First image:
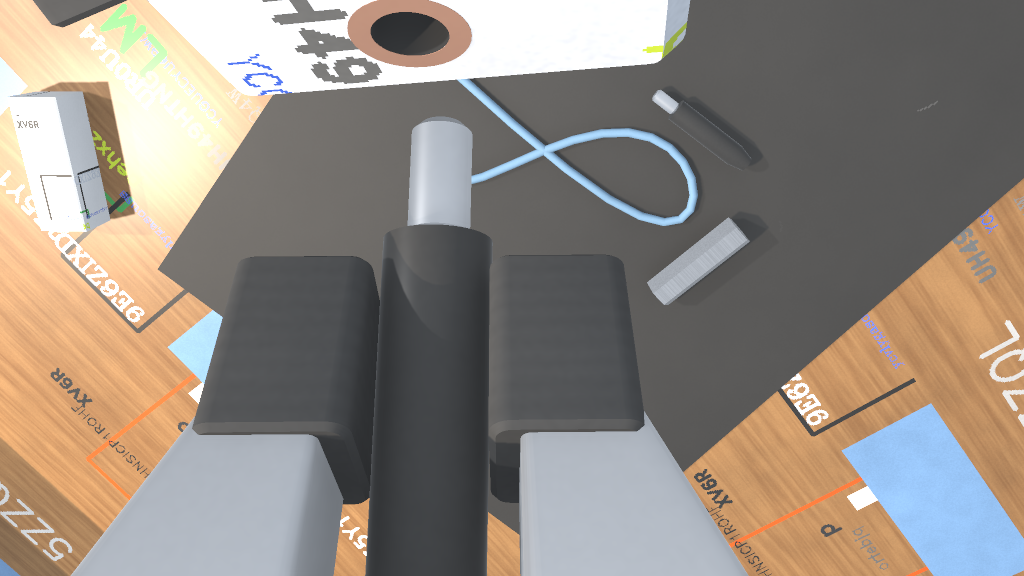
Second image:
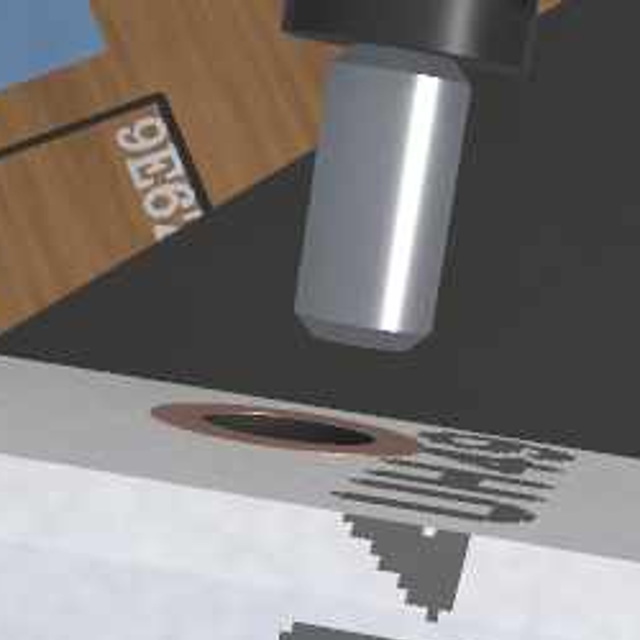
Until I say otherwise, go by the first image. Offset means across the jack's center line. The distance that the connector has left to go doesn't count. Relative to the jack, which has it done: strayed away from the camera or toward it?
away
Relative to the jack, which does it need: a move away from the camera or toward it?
toward
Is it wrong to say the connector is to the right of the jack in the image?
No
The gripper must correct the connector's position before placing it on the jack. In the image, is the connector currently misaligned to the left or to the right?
To the right
